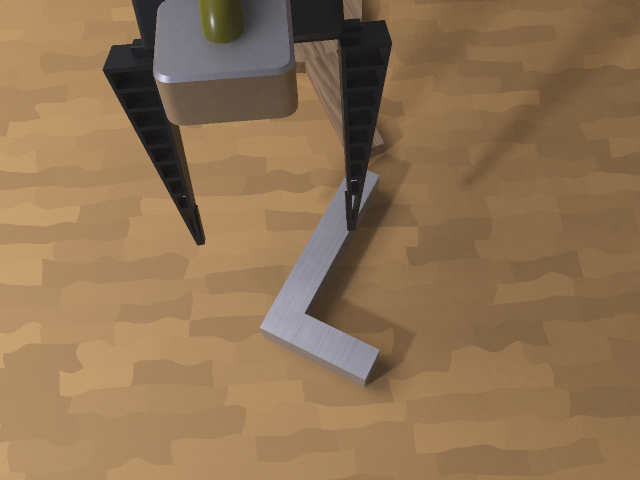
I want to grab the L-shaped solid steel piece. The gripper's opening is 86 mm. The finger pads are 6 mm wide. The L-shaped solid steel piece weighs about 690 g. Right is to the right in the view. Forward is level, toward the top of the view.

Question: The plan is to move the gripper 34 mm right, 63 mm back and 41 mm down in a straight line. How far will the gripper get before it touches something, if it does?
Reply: All the way
